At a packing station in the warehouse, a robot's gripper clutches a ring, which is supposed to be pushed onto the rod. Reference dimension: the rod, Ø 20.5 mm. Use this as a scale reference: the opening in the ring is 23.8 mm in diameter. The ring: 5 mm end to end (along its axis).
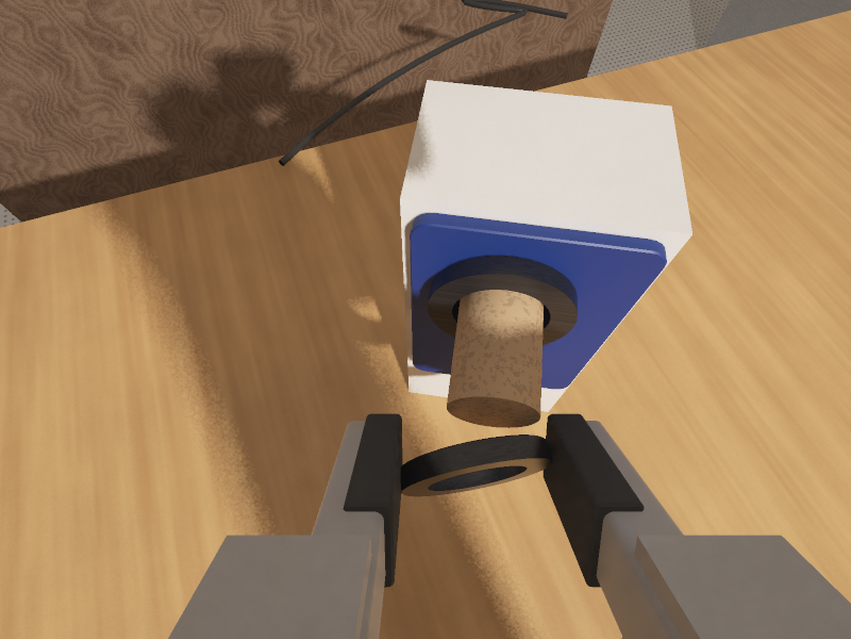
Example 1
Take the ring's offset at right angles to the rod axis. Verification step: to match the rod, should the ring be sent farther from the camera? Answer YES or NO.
NO
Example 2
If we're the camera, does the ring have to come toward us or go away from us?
toward us
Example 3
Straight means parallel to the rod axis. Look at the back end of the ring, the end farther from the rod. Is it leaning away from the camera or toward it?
Away
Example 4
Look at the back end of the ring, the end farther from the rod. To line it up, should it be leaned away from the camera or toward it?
Toward it
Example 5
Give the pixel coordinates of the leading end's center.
(472, 457)
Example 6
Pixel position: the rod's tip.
(492, 413)
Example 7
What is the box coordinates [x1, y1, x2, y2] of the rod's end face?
[446, 396, 540, 427]
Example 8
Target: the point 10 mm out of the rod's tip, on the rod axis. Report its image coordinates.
(489, 459)
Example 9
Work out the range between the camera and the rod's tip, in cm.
10.6 cm
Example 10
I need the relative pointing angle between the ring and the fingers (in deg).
46.8°
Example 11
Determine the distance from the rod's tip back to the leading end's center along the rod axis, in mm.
6.7 mm
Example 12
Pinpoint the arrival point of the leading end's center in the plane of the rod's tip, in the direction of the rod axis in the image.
(475, 429)
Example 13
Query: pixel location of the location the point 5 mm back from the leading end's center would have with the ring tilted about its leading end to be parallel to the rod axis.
(470, 478)
